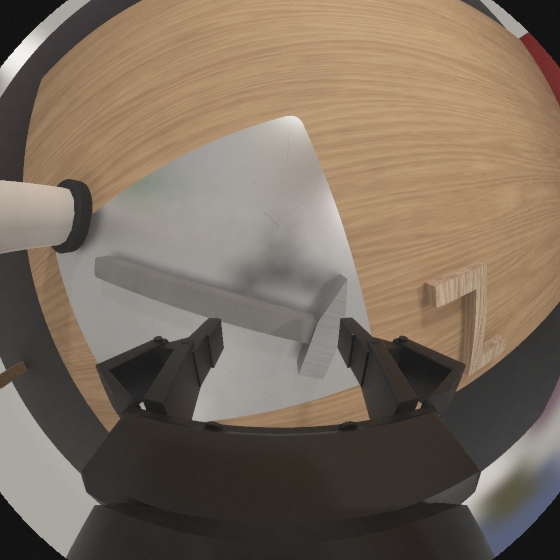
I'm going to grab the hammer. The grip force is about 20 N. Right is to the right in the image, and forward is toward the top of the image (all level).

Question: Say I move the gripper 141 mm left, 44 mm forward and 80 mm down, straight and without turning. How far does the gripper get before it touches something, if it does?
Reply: About 97 mm

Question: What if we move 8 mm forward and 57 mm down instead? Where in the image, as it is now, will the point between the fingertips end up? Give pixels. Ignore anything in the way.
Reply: (280, 297)

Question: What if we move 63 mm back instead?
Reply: (280, 408)

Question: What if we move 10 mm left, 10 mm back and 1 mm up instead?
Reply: (264, 349)
